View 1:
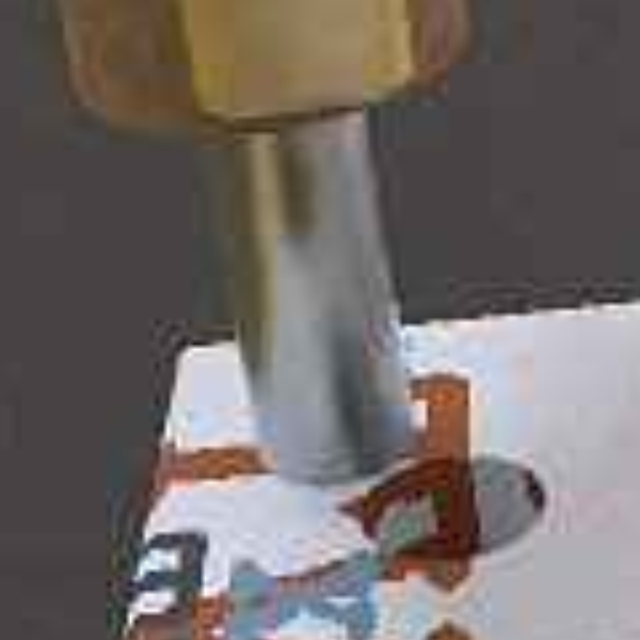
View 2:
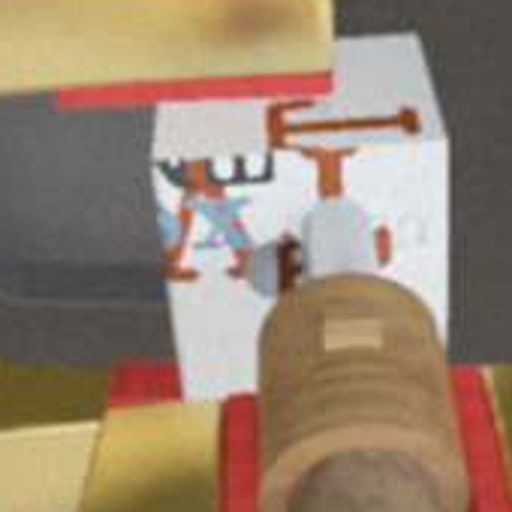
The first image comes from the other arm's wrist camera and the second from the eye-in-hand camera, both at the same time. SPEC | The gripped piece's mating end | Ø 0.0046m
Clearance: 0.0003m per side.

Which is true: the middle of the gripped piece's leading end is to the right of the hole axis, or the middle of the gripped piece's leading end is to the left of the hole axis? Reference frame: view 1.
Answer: Left
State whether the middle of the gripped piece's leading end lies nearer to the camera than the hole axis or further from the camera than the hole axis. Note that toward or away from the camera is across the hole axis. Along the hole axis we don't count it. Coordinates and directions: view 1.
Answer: Further
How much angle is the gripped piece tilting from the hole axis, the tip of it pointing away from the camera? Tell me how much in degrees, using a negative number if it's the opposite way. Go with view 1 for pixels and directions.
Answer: 0
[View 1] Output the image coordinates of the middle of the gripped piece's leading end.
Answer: [337, 444]
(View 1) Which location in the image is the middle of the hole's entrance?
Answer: [452, 506]
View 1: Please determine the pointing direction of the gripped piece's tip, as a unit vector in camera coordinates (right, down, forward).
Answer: [0.11, 0.90, 0.42]
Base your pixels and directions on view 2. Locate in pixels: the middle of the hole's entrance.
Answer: [283, 270]
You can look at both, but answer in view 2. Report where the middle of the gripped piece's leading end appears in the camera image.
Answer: [336, 225]
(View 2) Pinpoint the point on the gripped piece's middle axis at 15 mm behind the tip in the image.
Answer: [351, 376]
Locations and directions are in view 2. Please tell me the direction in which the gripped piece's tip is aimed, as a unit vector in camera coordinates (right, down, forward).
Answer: [-0.03, -0.46, 0.89]
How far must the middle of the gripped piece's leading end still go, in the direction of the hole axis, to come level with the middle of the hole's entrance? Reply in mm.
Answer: 0.1 mm
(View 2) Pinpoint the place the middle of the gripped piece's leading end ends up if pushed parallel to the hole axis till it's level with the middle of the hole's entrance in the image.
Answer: [336, 224]
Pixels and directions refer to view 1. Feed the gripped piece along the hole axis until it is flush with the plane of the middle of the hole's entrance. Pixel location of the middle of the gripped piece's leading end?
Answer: [338, 447]
